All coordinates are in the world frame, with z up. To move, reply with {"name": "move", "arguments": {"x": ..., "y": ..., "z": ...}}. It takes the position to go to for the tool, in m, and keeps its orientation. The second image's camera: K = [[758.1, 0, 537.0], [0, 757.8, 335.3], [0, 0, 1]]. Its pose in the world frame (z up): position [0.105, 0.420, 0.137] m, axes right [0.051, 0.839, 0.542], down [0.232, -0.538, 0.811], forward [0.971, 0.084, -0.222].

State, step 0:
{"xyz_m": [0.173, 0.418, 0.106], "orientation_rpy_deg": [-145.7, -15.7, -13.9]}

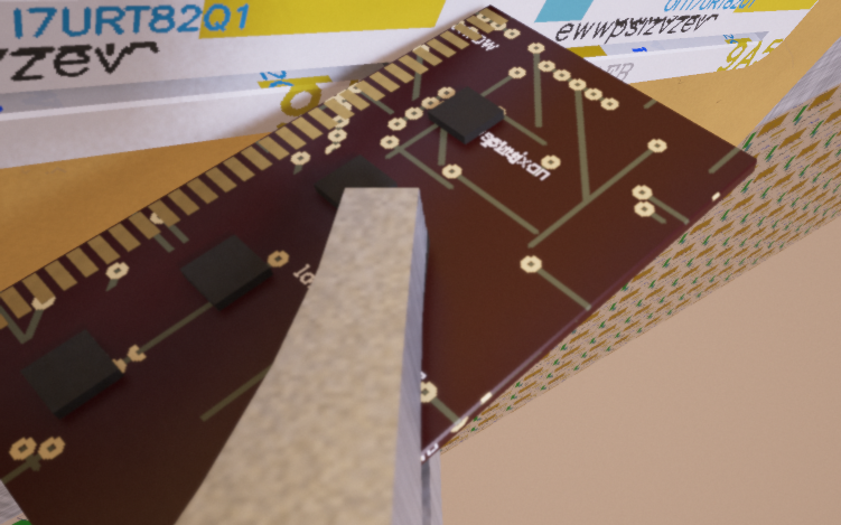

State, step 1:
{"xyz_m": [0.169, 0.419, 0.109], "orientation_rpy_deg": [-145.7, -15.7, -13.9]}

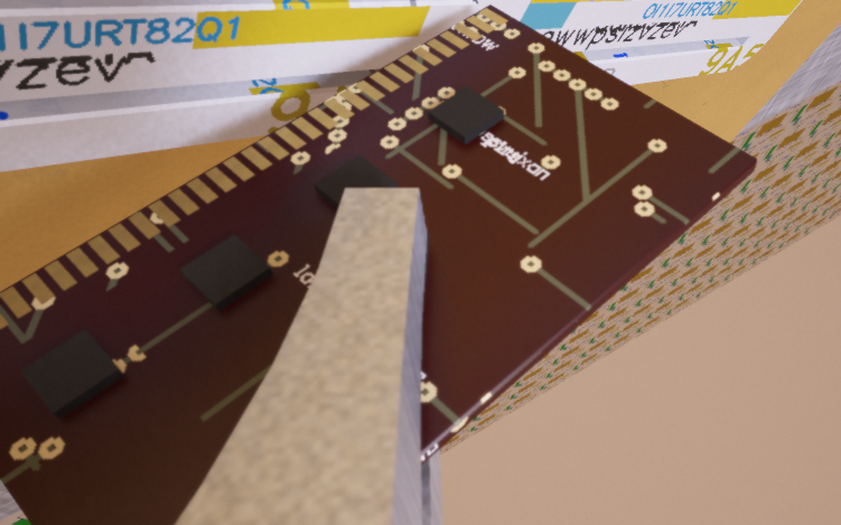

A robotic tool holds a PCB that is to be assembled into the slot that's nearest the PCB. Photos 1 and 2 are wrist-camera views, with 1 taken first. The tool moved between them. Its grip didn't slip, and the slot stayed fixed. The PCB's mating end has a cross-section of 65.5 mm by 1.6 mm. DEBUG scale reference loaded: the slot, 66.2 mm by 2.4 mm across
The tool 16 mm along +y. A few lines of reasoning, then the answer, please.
Now at [0.169, 0.419, 0.109]
Move by [0.000, 0.016, 0.000]
x: 0.169 + 0.000 = 0.169
y: 0.419 + 0.016 = 0.435
z: 0.109 + 0.000 = 0.109
Answer: {"name": "move", "arguments": {"x": 0.169, "y": 0.435, "z": 0.109}}
